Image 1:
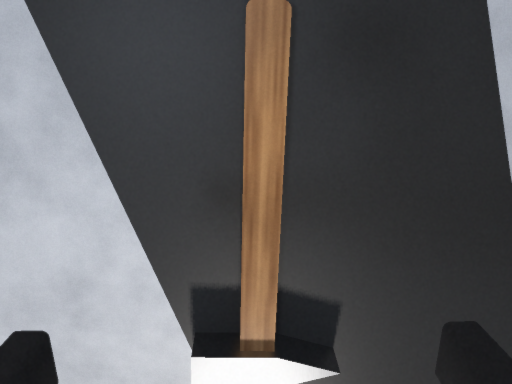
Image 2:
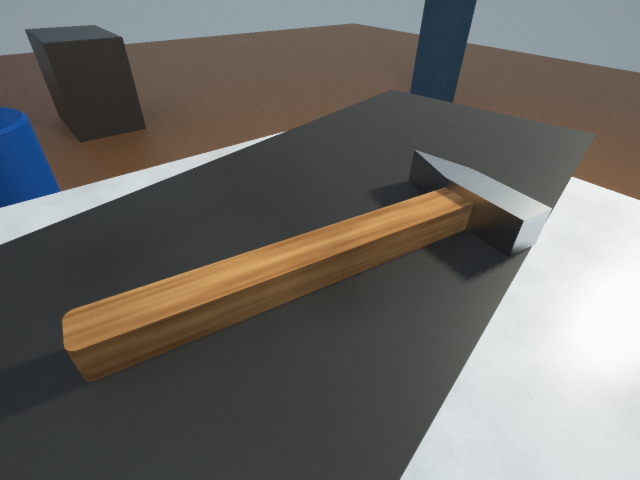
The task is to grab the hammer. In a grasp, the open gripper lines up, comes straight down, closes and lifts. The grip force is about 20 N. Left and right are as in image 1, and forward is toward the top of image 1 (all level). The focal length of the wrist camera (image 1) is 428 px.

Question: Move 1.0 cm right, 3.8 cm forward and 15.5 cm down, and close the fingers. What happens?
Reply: It swings in the fingers, since they grip too far from its center of mass.

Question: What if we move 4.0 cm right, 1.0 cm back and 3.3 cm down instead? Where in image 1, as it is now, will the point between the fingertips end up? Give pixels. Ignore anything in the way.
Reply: [363, 310]

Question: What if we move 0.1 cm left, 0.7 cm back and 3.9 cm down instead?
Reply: [245, 294]

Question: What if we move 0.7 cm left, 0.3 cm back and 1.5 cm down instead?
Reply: [225, 329]

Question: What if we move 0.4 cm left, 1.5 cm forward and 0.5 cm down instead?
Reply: [234, 295]

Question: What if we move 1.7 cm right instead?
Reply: [313, 354]

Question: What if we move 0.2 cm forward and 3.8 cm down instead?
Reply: [247, 274]
